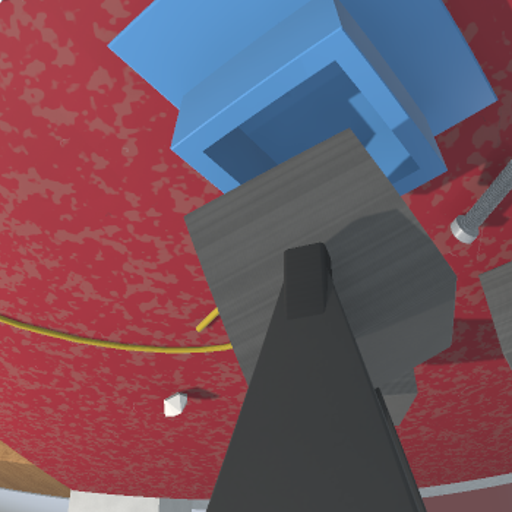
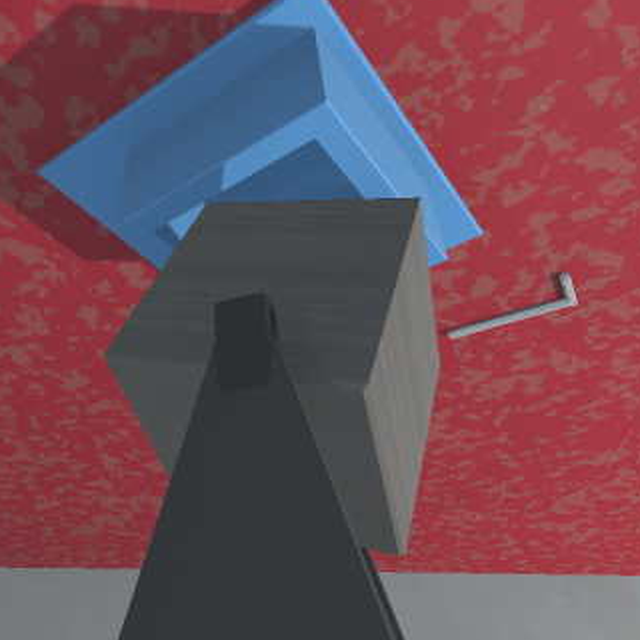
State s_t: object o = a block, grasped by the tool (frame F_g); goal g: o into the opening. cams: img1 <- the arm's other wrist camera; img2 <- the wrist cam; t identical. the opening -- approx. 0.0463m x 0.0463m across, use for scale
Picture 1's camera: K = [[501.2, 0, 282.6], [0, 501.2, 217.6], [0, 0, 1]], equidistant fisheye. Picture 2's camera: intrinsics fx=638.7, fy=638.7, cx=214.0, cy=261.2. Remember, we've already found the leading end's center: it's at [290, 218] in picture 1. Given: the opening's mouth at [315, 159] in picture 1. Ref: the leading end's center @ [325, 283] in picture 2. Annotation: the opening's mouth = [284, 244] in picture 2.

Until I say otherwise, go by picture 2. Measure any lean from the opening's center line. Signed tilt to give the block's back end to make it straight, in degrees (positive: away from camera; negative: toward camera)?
+9°
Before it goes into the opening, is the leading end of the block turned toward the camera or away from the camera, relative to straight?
away
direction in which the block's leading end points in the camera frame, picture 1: [-0.38, -0.72, 0.58]
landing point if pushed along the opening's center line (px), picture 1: [288, 175]
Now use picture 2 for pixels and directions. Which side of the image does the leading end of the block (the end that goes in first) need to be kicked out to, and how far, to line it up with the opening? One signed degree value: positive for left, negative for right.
20°
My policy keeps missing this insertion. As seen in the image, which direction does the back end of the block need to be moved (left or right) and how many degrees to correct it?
Right, 20 degrees
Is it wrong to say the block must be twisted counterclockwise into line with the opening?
No
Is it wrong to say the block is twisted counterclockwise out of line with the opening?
Yes
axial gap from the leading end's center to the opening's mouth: 1.76 cm
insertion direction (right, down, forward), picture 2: [0.02, -0.74, 0.67]
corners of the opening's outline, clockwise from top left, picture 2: [152, 231], [315, 138], [412, 256], [261, 322]
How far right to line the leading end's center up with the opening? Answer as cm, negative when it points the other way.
-0.88
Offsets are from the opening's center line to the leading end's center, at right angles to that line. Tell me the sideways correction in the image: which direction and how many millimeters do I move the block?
Left, 8.8 mm
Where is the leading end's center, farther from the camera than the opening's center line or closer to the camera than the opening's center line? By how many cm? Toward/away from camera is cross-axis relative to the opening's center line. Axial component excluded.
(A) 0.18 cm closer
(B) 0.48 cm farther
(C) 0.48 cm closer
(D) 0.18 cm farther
C
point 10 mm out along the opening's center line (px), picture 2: [286, 274]
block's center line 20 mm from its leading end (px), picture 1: [321, 275]
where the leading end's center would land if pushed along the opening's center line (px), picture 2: [319, 227]
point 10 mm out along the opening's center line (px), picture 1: [317, 182]
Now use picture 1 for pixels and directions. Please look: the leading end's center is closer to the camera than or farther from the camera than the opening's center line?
farther
